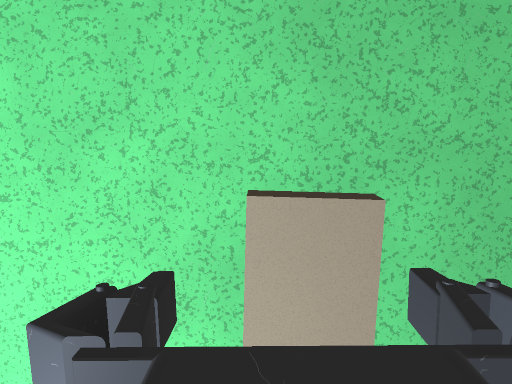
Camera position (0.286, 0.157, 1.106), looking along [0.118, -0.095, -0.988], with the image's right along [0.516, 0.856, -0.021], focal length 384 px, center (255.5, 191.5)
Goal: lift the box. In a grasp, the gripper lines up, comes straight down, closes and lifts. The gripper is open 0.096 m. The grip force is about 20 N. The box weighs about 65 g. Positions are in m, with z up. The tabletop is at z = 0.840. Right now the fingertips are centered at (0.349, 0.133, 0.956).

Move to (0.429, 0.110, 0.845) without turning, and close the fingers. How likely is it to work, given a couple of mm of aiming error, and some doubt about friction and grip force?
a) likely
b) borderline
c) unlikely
b
